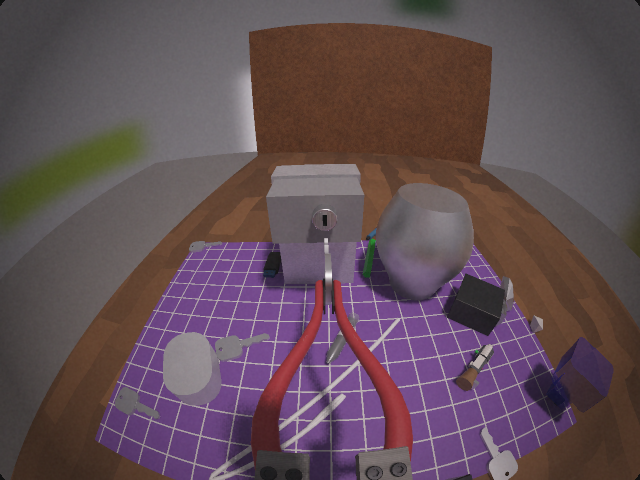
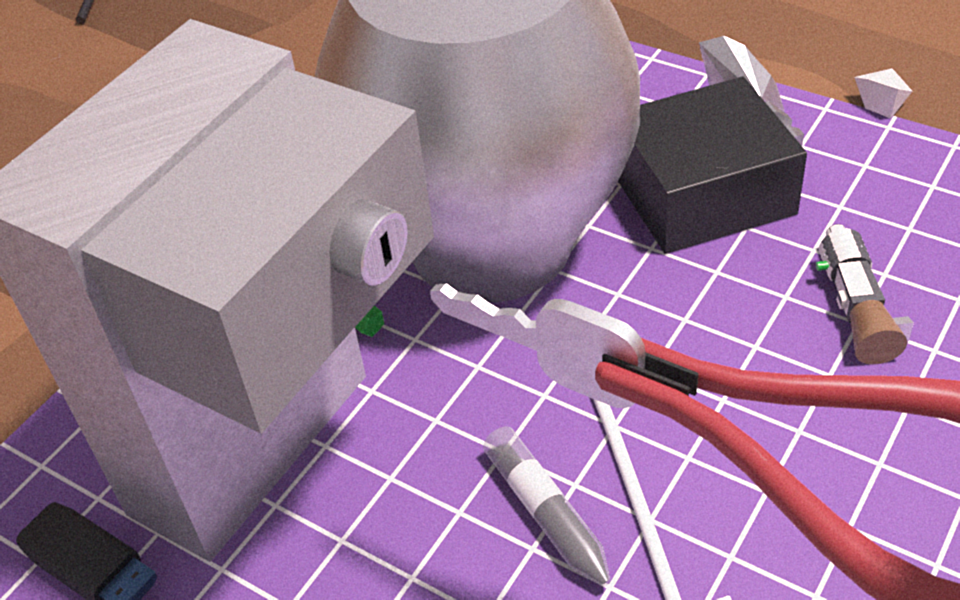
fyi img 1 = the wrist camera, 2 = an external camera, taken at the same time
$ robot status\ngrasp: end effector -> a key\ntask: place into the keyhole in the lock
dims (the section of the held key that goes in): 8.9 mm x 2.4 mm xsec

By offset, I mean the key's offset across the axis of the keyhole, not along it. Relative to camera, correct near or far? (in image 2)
Near
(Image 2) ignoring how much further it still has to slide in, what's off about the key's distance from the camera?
it's too far
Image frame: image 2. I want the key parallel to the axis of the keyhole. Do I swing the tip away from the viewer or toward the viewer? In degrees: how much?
0°
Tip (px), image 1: [325, 239]
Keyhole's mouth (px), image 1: [324, 220]
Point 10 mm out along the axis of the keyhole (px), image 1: [325, 227]
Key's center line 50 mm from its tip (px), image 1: [328, 290]
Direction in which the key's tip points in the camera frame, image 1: [-0.01, -0.55, 0.83]
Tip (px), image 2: [433, 291]
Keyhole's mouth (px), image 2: [385, 249]
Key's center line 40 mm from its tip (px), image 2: [586, 352]
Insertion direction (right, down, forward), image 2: [-0.85, -0.33, 0.41]
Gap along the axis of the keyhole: 11.8 mm
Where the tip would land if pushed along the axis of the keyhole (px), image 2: [392, 275]
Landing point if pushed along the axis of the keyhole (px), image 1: [325, 231]
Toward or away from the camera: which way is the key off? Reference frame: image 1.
Away from the camera
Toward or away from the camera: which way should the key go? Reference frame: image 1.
Toward the camera
